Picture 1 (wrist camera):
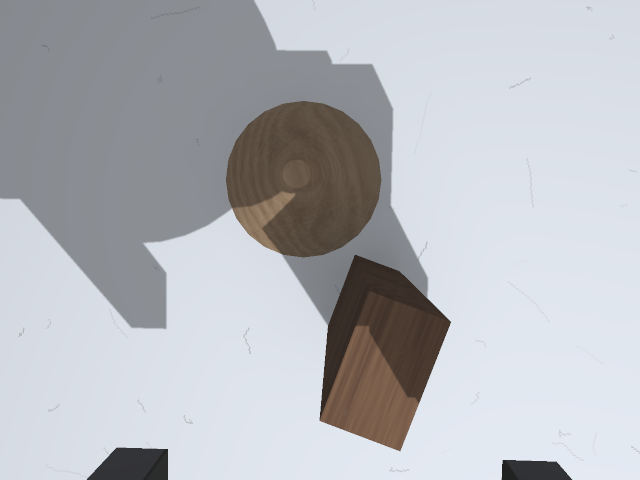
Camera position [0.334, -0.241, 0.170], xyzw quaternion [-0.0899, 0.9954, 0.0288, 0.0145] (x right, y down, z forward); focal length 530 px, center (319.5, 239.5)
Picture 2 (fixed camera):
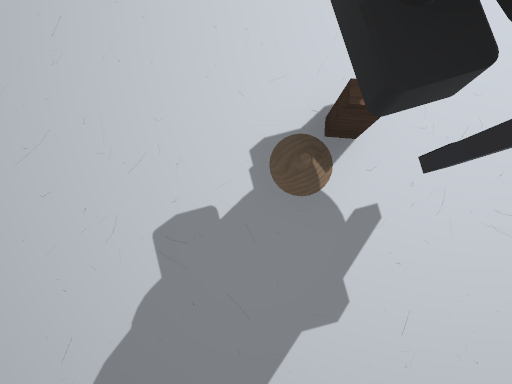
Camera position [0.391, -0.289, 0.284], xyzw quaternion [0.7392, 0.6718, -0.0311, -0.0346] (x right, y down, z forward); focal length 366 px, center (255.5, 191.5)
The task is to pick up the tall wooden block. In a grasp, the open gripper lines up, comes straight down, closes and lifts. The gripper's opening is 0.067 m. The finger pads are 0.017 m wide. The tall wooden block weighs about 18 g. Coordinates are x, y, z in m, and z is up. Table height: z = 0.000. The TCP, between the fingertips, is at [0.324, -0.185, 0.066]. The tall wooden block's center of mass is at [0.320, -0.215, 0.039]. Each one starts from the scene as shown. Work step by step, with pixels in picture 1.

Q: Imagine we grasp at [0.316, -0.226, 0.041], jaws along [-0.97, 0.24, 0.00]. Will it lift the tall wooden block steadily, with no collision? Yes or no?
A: Open fingertips: [271, 227] and [521, 339]
Their height above the table: 0.041 m
Way in: clear.
The fingers overlap it by 0.037 m from their tips.
Width at the pads: 0.015 m
Once gripped, the pads press on it head-on.
Weight: about 18 g
Center of mass: [371, 324], 0.010 m horizontally from the middle of where it's gripped
The pads can hold that.
Answer: Yes

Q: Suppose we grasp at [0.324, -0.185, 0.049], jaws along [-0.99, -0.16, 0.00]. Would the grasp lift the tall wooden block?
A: Open fingertips: [191, 451] and [478, 460]
Their height above the table: 0.049 m
Way in: clear.
Between the pads: nothing. They close 0.006 m to the side of it.
Answer: No

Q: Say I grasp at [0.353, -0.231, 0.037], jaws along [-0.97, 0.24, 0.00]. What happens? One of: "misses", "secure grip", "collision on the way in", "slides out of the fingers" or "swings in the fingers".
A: Open fingertips: [135, 180] and [377, 288]
Their height above the table: 0.037 m
Way in: a finger hits the tall wooden block at [376, 365].
Answer: collision on the way in

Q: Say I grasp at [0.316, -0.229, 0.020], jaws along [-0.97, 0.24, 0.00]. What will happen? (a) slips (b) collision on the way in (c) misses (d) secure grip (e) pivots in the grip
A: Open fingertips: [283, 216] and [499, 314]
Their height above the table: 0.020 m
Way in: a finger hits the cone at [289, 187].
Answer: b
